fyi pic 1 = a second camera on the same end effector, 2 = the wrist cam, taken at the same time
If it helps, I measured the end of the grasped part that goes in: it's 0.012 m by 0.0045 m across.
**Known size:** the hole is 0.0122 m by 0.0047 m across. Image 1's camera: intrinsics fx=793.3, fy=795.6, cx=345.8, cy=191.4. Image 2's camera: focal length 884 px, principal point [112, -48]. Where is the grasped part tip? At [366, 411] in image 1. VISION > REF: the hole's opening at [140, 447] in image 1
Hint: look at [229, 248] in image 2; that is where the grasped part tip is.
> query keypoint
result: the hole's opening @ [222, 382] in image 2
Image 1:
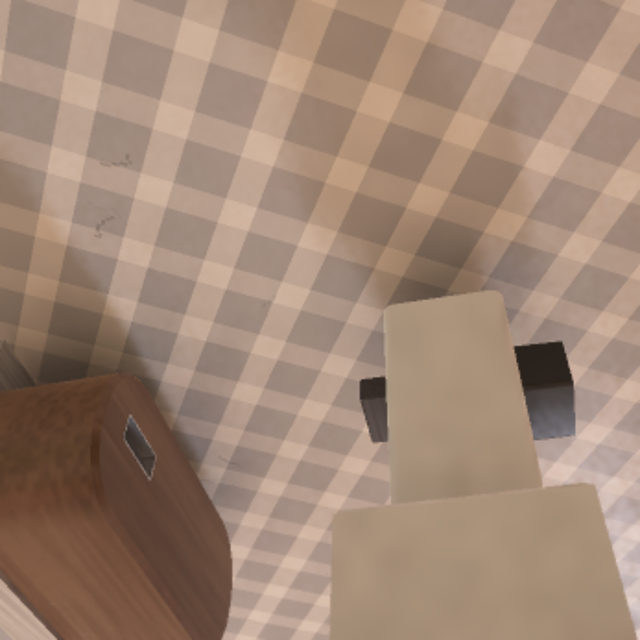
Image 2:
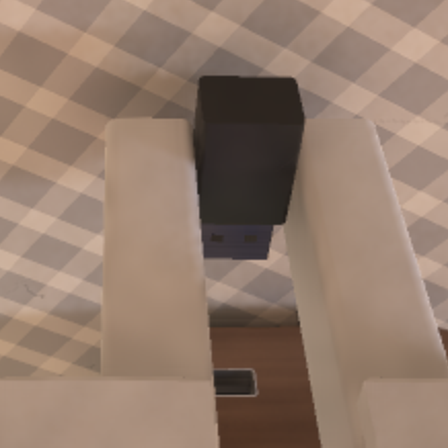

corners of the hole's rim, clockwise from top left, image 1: [130, 415], [155, 456], [149, 479], [123, 437]
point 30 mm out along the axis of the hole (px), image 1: [300, 424]
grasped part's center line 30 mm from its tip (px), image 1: [541, 391]
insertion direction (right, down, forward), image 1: [-0.97, 0.18, 0.14]
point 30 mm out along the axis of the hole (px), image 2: [229, 291]
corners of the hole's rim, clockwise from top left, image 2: [189, 370], [253, 370], [256, 394], [191, 395]
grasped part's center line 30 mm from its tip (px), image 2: [247, 121]
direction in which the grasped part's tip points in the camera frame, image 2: [-0.01, 0.81, 0.59]
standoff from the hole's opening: 41.9 mm
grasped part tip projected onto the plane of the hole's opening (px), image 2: [219, 381]
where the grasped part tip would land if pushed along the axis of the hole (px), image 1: [139, 444]
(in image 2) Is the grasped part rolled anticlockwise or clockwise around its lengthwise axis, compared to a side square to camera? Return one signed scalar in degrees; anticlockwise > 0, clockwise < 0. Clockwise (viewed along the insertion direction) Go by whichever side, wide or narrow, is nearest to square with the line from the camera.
12
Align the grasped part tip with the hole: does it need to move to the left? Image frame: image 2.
no
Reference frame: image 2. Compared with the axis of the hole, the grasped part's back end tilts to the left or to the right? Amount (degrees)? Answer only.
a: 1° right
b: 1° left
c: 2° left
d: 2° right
d
